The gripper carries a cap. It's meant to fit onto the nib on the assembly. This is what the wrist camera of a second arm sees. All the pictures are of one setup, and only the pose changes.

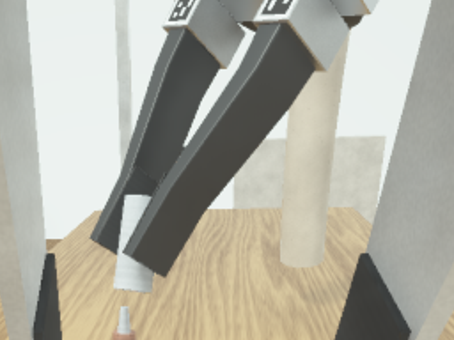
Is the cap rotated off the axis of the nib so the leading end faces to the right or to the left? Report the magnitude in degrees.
7 degrees left
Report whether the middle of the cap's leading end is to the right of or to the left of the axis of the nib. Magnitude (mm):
3.2 mm right

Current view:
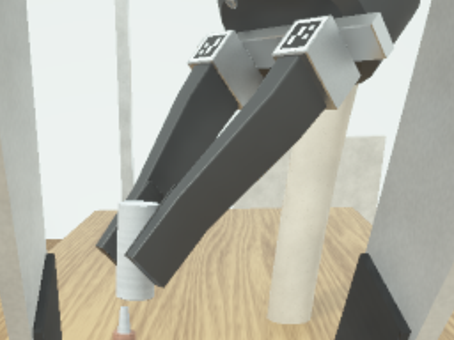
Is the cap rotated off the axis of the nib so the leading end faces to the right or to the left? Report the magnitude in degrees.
1 degree left
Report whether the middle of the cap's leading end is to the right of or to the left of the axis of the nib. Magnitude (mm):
4.3 mm right

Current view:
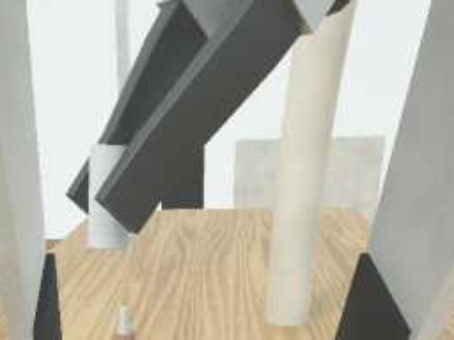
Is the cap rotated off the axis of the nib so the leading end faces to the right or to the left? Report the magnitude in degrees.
2 degrees left
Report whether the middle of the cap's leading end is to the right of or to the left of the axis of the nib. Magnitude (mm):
6.7 mm left

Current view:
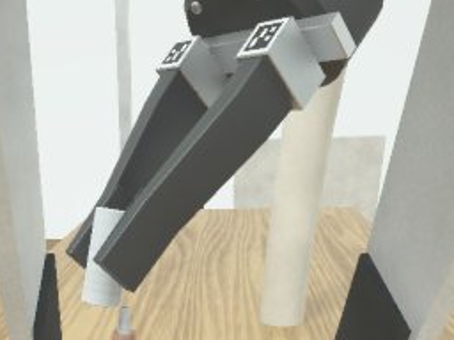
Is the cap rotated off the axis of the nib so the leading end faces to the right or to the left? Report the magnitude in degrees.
10 degrees left
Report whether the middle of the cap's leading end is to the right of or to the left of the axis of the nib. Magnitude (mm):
9.9 mm left

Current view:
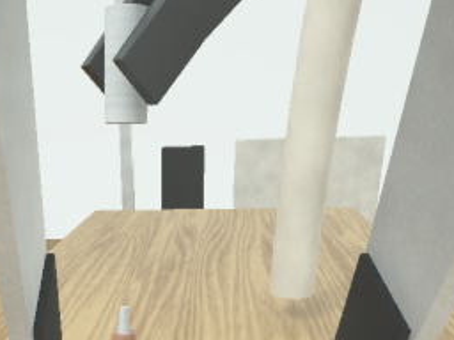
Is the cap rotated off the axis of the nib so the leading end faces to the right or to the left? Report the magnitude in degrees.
0 degrees
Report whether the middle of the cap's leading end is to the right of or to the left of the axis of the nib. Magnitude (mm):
0.0 mm

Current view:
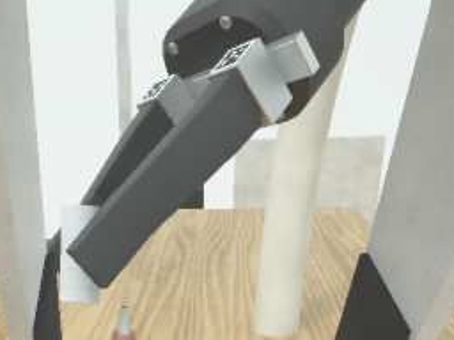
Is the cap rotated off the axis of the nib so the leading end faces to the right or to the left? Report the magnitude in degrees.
2 degrees left
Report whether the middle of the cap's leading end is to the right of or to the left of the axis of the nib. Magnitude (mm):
18.1 mm left

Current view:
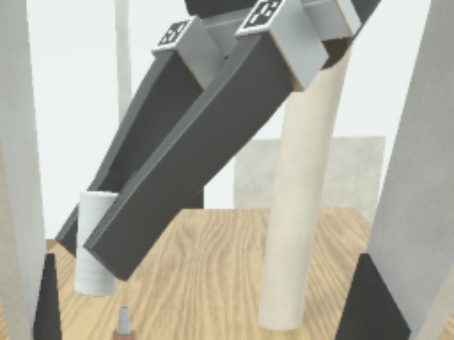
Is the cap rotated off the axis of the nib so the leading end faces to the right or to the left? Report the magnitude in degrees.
4 degrees left
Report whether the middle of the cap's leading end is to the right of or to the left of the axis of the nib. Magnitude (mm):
11.9 mm left

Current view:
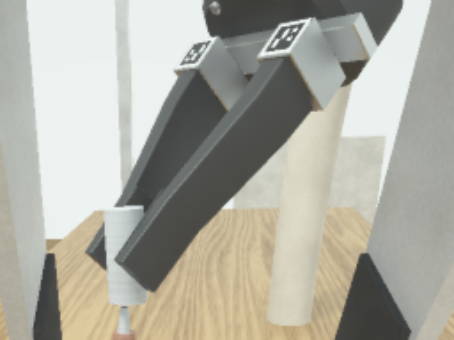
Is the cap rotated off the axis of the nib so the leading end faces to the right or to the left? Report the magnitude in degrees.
3 degrees right
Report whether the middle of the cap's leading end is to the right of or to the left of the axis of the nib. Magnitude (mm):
1.6 mm right
